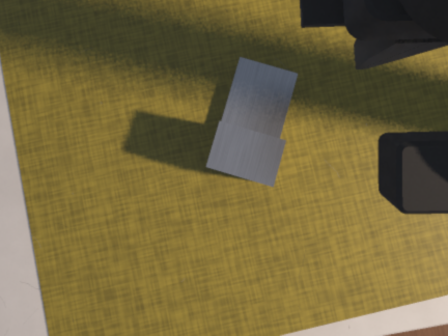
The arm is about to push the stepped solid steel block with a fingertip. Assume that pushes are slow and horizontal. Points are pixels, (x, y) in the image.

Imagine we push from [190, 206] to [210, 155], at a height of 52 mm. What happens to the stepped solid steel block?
It slides, and turns clockwise by about 15° (seen from above).
